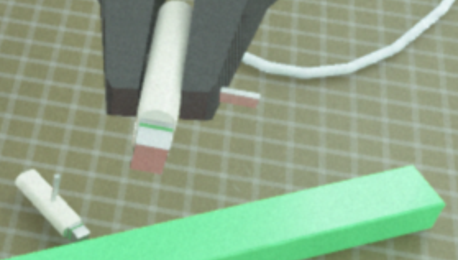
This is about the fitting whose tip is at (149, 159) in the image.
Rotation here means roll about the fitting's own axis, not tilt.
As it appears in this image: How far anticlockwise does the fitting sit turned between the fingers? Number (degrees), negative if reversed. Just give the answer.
-9

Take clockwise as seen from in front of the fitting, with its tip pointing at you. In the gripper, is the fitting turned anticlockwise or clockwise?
Clockwise
